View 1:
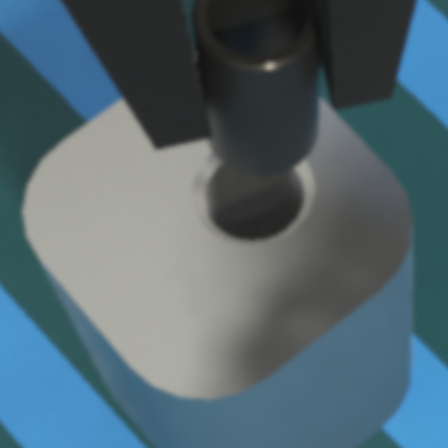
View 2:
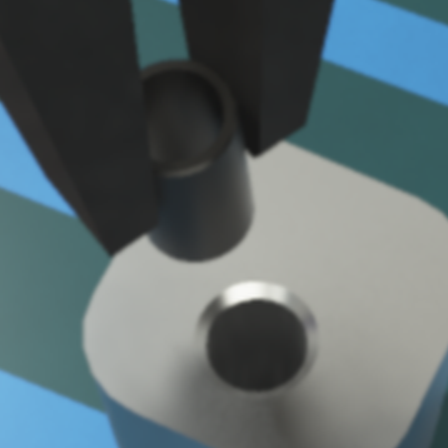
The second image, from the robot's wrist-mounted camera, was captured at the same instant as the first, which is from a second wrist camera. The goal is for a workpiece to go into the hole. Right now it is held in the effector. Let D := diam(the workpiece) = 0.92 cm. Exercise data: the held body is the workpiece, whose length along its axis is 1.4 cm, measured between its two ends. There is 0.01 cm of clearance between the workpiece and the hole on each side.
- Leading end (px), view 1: [261, 125]
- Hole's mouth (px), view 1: [253, 190]
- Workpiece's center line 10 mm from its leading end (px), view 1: [258, 49]
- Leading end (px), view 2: [197, 209]
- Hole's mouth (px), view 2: [256, 340]
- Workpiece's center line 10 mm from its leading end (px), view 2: [181, 145]
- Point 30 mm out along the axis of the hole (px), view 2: [246, 164]
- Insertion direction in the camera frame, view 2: [0.02, 0.28, 0.96]
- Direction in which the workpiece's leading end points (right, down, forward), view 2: [0.07, 0.23, 0.97]
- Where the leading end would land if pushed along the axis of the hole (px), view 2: [210, 309]
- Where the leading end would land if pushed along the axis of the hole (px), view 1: [280, 233]

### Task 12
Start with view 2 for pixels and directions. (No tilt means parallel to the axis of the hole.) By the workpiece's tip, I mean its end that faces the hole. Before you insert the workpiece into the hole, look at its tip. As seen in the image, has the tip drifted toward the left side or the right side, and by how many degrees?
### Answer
The right side, 3 degrees

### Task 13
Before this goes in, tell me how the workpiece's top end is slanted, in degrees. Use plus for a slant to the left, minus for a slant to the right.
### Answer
+3°

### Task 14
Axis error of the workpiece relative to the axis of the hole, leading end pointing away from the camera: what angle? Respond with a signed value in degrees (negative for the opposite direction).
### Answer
+2

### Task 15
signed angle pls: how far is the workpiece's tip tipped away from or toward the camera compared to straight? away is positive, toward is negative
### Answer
+2°

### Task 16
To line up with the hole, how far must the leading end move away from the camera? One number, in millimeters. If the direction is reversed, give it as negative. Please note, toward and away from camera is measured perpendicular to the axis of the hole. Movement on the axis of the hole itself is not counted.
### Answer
-3.4

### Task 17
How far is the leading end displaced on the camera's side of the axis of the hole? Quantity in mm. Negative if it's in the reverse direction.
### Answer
-3.4

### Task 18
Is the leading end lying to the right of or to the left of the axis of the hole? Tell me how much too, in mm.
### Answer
3.9 mm left

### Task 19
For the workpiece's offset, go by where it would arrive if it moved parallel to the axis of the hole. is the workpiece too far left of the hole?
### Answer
yes
